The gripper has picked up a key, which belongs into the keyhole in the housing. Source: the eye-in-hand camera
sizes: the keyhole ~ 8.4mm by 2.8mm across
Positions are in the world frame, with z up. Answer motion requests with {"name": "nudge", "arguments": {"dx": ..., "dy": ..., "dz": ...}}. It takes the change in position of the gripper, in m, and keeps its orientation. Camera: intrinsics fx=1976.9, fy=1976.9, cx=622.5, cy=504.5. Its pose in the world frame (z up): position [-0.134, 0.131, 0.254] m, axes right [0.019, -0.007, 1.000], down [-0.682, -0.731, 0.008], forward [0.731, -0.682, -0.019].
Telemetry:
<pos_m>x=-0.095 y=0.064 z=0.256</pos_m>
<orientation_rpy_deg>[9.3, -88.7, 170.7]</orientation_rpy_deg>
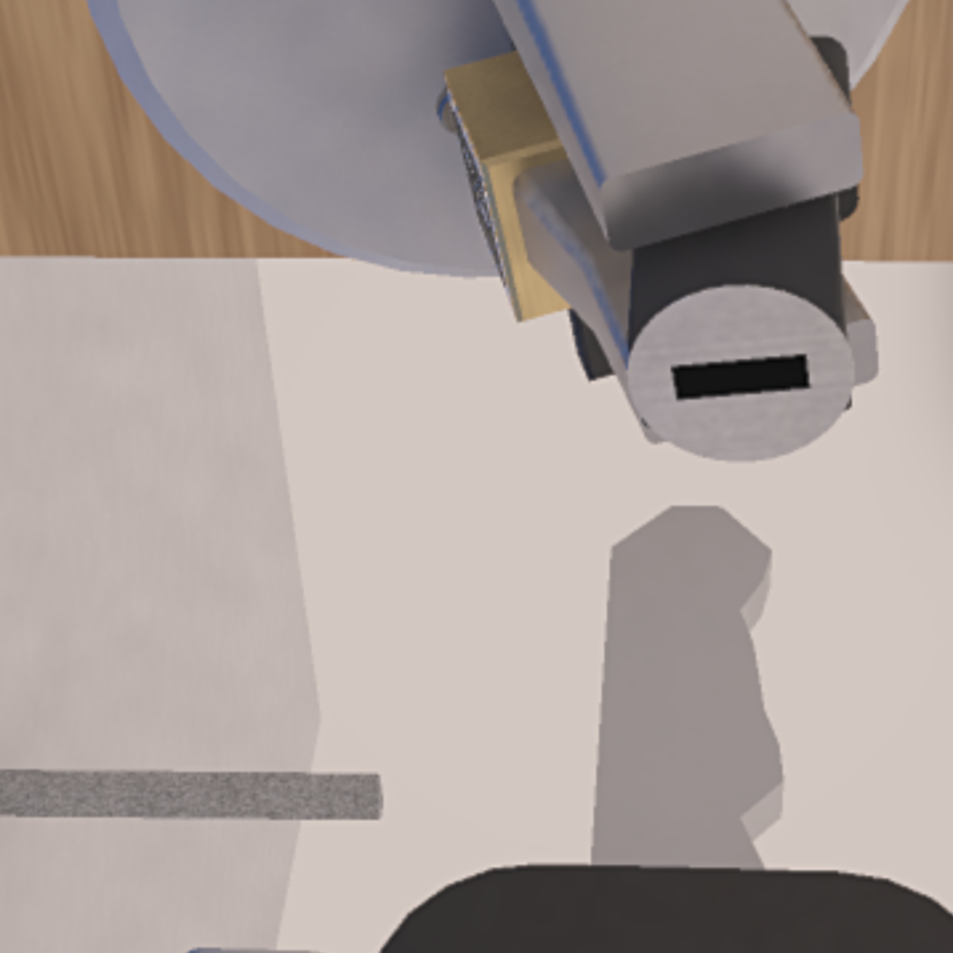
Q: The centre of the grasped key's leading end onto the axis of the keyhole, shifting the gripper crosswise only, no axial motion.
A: {"name": "nudge", "arguments": {"dx": 0.000, "dy": -0.011, "dz": 0.003}}
